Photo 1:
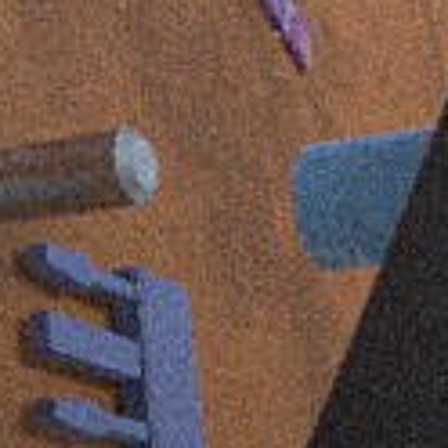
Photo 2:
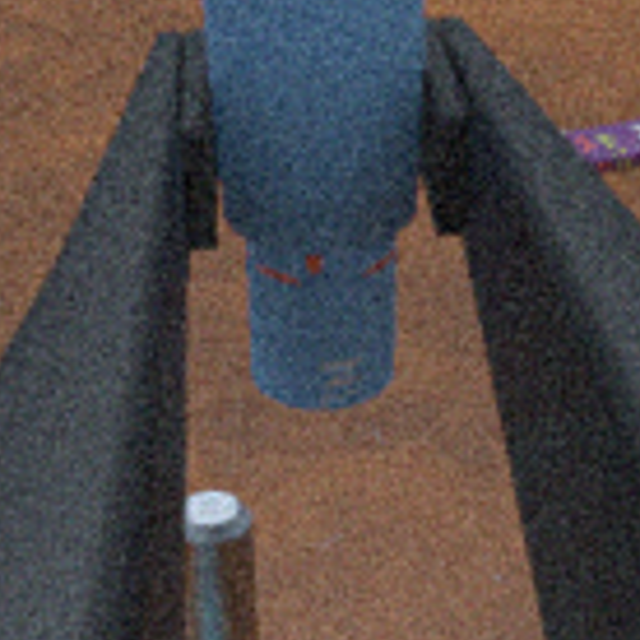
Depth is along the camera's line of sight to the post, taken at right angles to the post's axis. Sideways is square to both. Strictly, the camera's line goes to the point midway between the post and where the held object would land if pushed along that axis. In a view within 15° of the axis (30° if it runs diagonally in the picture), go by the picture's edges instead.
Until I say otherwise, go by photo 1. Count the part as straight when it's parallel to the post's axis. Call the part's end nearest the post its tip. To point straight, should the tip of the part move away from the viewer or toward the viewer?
toward
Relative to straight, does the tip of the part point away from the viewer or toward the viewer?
away
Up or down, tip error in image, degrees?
Up 4°
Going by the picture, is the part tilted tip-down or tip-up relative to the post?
tip-up
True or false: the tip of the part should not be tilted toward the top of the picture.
True
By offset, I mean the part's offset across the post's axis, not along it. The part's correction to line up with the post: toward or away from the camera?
Toward
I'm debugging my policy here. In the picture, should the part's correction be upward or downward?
Upward
